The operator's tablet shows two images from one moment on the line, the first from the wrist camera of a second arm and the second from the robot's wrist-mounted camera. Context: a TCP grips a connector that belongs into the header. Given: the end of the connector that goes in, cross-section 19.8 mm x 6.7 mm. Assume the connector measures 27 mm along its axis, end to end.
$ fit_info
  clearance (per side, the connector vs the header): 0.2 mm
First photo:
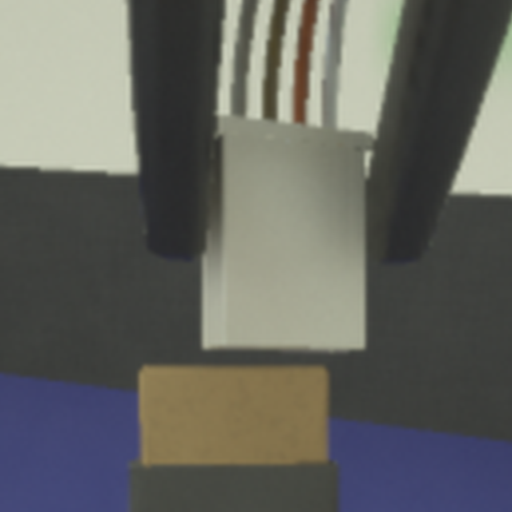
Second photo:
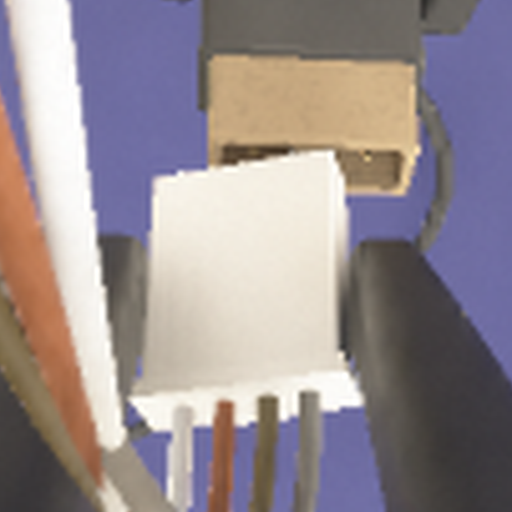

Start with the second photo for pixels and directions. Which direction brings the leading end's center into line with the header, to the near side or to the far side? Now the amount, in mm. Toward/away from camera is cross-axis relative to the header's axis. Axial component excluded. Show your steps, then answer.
The second photo: leading end at (249, 179), header at (310, 167)
The first photo: leading end at (284, 349), header at (231, 368)
Let g be the gap along the axis, d the offset away from the second photo's camera, and s the offset to the right in the second photo
s ≈ -6.7 mm
In the second photo it looks 1.2 mm out along the axis: 0.8 g + 0.6 d + 0.02 s = 1.2
In the first photo it looks 2.3 mm out along the axis: 1.0 g - 0.01 d = 2.3
Solving: g = 2.3 mm, d = -0.8 mm
Answer: 0.8 mm to the far side
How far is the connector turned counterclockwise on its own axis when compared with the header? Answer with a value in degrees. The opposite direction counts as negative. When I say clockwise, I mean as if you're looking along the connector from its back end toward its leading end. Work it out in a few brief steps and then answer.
Across its leading end, its midline runs from (163, 194) to (338, 165)
Matched to the header, that would run from (157, 175) to (340, 183)
So it's rolled about 20° counterclockwise
Answer: 20
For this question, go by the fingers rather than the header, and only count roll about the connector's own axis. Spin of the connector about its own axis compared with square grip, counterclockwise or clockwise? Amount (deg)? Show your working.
Across its leading end, its midline runs from (163, 194) to (338, 165)
Square in the fingers, that would run from (158, 178) to (341, 181)
So it's rolled about 17° counterclockwise
Answer: 17 degrees counterclockwise
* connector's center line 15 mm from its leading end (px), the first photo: (284, 227)
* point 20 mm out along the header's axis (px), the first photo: (230, 204)
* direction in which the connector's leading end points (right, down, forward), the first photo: [0.00, 1.00, 0.10]
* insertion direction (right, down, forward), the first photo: [0.00, 1.00, 0.10]
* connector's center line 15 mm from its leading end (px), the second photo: (247, 298)
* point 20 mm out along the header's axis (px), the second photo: (314, 325)
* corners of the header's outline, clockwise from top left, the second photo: (220, 143), (407, 152), (397, 190), (217, 182)
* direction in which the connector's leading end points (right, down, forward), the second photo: [0.01, -0.79, 0.62]
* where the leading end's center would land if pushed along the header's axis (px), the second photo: (249, 163)
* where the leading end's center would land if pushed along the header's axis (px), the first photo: (284, 367)
